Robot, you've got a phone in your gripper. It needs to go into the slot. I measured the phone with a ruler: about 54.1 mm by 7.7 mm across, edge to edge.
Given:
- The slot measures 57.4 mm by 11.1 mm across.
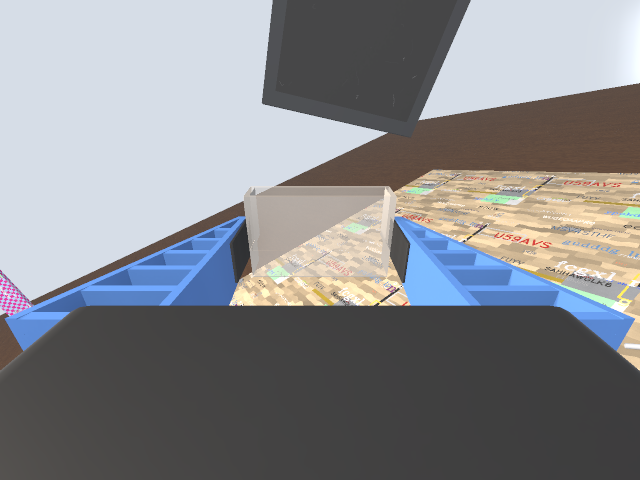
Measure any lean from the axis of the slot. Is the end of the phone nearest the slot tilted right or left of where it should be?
left
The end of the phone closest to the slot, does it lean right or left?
It leans left.
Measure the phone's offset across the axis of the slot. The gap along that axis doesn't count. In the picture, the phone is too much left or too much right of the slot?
Too much right
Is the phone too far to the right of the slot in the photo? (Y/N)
Y
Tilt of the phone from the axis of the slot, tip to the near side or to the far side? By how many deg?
far side, 12°
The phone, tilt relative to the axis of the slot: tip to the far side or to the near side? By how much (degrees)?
far side, 12°
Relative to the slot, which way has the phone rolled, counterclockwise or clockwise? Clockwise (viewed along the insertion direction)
counterclockwise
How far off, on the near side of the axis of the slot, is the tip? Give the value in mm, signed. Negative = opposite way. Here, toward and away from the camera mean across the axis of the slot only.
6.9
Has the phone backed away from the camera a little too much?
No
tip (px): (338, 118)
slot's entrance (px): (319, 191)
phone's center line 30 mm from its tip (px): (366, 15)
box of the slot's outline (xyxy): [249, 187, 390, 195]
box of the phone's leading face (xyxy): [261, 98, 410, 138]
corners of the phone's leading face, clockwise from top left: (263, 98), (404, 130), (410, 138), (261, 104)
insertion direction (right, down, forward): [0.00, 0.89, 0.45]
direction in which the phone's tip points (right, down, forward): [-0.23, 0.76, 0.61]
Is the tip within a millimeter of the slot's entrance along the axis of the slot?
no
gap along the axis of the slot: 29.0 mm
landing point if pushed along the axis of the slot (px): (336, 196)
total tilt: 18°
